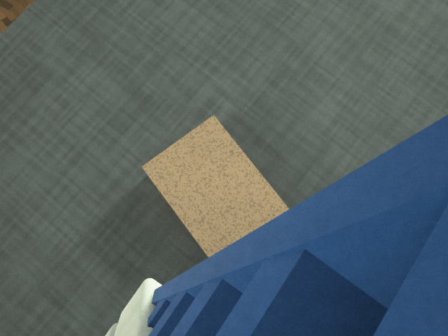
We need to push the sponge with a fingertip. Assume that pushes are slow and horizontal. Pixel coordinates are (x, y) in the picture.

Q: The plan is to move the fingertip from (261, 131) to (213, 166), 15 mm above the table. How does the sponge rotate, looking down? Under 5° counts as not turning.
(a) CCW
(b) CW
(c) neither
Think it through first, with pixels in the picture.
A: In the picture, it goes mostly left.
The center of mass is at (219, 197).
The push's line passes above the center of mass.
Pushing left, above the center of mass, turns it counterclockwise.
Answer: a
